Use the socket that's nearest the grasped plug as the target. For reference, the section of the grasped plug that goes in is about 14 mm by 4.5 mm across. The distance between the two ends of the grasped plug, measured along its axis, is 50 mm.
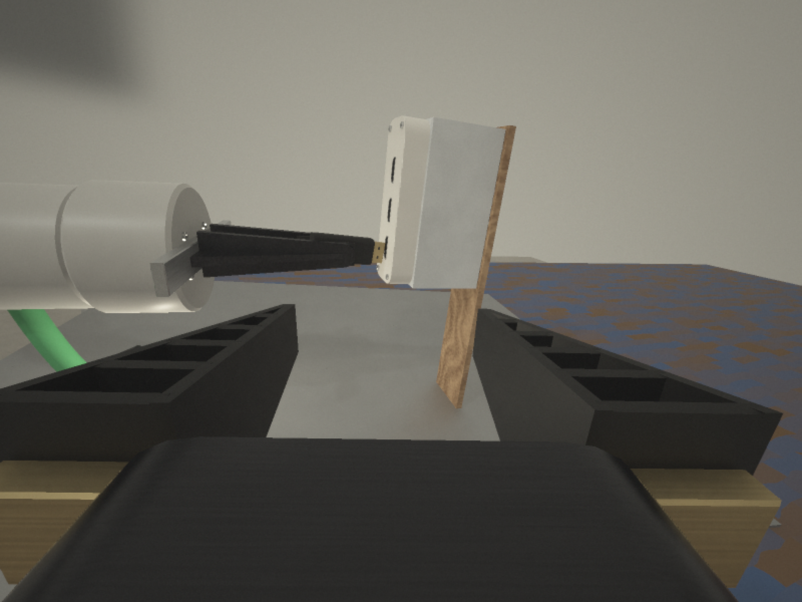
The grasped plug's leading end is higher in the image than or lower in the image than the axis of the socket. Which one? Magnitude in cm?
0.36 cm lower
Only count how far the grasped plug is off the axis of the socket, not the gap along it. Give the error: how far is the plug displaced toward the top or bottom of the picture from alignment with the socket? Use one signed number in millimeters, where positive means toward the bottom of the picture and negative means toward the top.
+3.6 mm
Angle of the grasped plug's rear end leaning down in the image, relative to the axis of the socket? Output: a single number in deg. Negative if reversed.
-2.2
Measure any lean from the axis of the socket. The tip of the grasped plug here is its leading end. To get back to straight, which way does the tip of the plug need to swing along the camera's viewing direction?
Toward the camera
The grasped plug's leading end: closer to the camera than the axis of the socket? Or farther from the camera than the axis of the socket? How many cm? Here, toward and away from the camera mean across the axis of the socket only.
Unclear from this view: probably between 0.60 cm closer and 0.50 cm farther. A closer look or another angle would help.
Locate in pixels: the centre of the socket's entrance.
[385, 247]
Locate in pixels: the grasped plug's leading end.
[382, 252]
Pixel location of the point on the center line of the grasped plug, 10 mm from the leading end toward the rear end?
[369, 251]
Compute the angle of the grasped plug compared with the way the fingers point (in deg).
19.5
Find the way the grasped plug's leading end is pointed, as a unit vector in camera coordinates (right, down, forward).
[0.87, -0.01, 0.49]
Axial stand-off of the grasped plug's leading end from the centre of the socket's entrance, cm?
0.21 cm
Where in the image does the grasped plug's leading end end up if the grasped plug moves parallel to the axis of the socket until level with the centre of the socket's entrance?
[385, 252]
